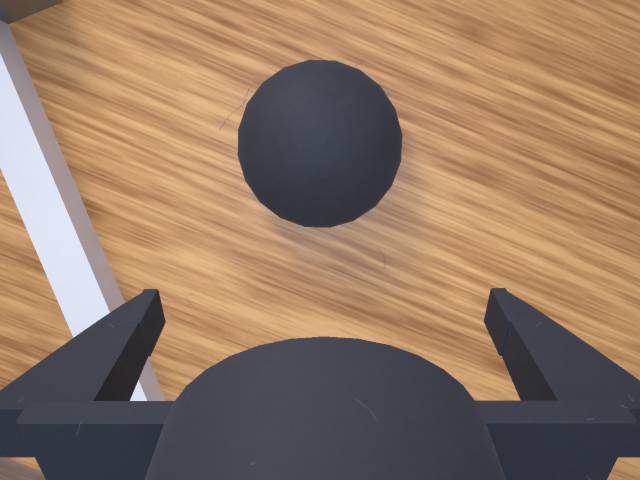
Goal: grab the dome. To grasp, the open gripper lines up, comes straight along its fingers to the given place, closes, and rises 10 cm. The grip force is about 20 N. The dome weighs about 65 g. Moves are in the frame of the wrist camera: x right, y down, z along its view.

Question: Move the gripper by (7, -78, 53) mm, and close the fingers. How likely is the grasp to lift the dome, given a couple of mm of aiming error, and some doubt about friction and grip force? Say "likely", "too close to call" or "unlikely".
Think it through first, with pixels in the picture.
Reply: Open fingertips: (219, 111) and (457, 109)
Their height above the table: 9 mm
Way in: clear.
The fingers overlap it by 34 mm from their tips.
Width at the pads: 69 mm
Once gripped, the pads press on it about 20° from head-on.
Weight: about 65 g
Center of mass: (319, 143)
The pads can hold that.
Answer: likely
